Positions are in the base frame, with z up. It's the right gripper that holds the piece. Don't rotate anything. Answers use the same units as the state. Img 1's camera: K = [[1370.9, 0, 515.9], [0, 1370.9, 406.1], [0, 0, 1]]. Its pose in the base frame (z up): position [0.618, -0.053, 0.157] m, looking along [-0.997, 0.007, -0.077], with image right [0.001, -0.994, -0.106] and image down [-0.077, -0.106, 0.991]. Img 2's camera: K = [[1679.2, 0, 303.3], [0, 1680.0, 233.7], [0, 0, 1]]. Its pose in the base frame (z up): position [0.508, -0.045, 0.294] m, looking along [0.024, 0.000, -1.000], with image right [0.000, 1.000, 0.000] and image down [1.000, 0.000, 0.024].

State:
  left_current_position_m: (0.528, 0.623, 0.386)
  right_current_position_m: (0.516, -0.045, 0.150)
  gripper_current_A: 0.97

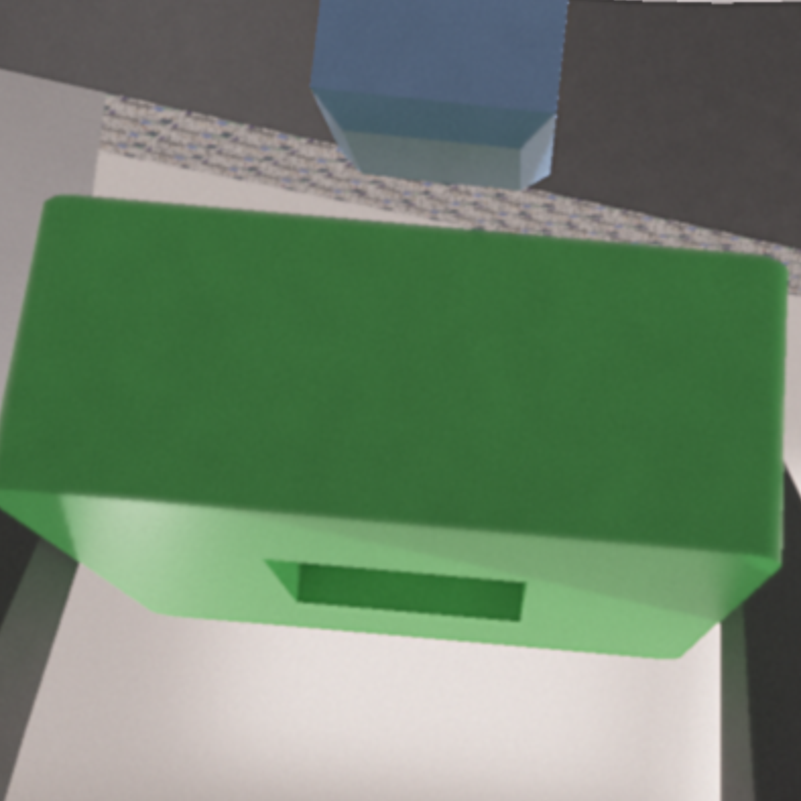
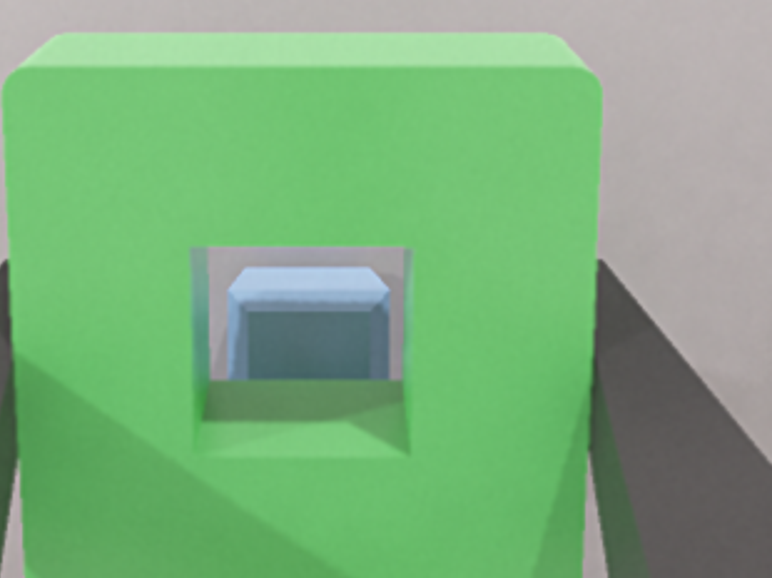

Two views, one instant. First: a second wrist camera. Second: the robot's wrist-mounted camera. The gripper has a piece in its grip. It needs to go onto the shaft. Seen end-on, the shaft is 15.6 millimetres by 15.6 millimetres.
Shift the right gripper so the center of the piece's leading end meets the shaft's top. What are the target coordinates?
(0.525, -0.045, 0.138)
